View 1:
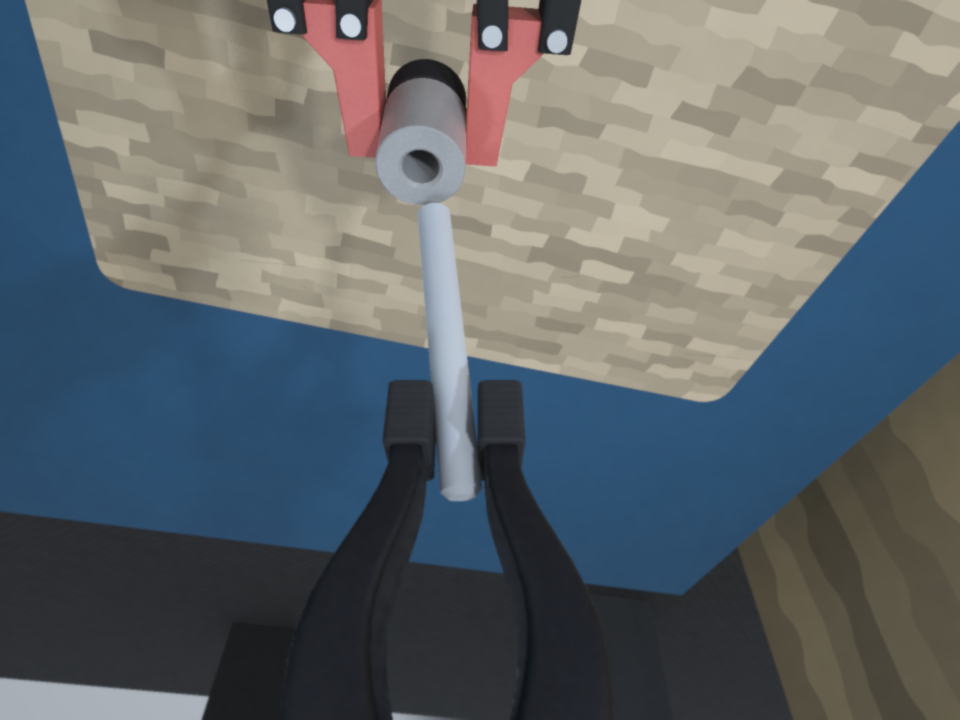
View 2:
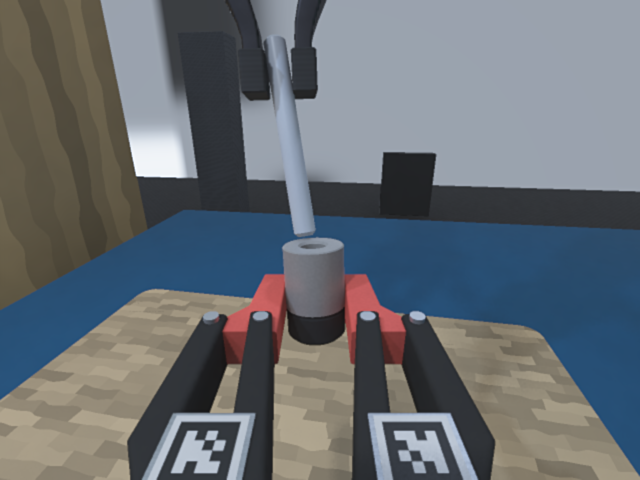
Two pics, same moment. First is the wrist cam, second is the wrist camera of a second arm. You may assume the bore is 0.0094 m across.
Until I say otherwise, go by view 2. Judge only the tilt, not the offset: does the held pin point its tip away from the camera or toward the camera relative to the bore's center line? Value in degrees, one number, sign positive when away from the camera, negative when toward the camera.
-10
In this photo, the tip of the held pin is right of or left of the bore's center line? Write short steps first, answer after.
Tip at [305, 235], bore at [313, 244]
Gap along the axis ≈ 0.7 mm
Pushed straight in, it lands at [305, 237]
Its miss has a component of 7.1 px left
Scale that way ≈ 2.62 px/mm
Offset = 7.1 / 2.62 = 2.7 mm
=> Left
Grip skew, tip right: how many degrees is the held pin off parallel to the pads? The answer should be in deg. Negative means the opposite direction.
6
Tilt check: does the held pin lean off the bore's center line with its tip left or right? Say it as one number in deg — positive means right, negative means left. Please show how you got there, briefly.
Tip at [305, 235]
50 mm back along its center line: [285, 108]
If it were straight, that would be at [298, 101]
The difference has a component of 14.9 px left
At about 2.68 px/mm, that's 14.9 / 2.68 = 5.6 mm
Its rear end leans asin(5.6 / 50) = 6° that way, so its tip points right
=> 6
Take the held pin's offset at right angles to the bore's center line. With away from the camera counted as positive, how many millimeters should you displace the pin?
-11.8 mm
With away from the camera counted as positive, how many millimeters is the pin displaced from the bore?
11.8 mm
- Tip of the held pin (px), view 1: [433, 210]
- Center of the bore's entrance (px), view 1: [420, 169]
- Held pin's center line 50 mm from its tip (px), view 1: [450, 380]
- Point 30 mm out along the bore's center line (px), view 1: [412, 250]
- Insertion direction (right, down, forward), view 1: [0.00, -0.80, 0.61]
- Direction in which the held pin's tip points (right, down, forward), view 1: [-0.11, -0.88, 0.45]
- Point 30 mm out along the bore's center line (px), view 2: [309, 160]
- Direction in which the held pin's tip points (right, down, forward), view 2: [0.15, 0.99, 0.07]
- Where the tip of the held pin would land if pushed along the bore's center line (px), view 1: [433, 208]
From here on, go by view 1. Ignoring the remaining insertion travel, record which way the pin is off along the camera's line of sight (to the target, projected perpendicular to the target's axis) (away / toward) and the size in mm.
Away, 11.4 mm
